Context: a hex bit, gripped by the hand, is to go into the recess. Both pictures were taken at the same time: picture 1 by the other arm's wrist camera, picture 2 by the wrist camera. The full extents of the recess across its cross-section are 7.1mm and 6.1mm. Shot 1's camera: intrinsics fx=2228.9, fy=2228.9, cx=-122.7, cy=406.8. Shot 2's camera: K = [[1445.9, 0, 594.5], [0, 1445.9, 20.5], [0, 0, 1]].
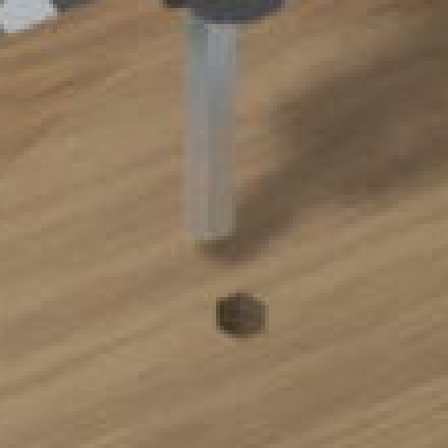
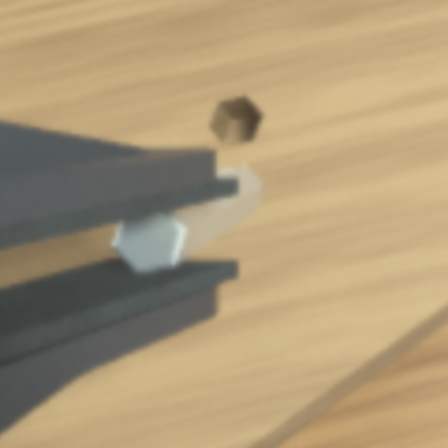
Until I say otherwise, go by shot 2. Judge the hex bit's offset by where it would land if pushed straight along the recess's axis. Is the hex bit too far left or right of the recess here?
right
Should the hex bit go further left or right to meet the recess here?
left
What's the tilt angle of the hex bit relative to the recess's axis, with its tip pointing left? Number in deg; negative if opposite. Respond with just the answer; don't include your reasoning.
+2
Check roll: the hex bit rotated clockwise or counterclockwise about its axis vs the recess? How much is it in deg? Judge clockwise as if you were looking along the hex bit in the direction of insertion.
1° clockwise
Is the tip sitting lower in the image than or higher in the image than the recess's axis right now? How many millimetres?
10.2 mm lower
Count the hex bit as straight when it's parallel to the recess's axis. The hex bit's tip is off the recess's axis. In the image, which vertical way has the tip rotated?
Up
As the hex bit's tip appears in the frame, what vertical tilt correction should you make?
Tip tilted down
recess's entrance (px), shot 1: (241, 316)
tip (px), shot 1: (208, 227)
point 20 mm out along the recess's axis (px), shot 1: (267, 225)
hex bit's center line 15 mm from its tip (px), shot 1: (208, 125)
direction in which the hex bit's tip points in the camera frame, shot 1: [0.10, 0.73, 0.67]
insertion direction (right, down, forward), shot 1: [0.00, 0.48, 0.88]
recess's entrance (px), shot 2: (236, 120)
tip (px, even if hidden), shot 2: (237, 191)
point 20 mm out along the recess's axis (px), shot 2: (198, 70)
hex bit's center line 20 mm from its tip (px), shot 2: (202, 210)
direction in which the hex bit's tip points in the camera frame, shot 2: [-0.06, 0.02, 1.00]
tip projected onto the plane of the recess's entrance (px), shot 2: (245, 200)
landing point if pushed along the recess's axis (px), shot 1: (203, 248)
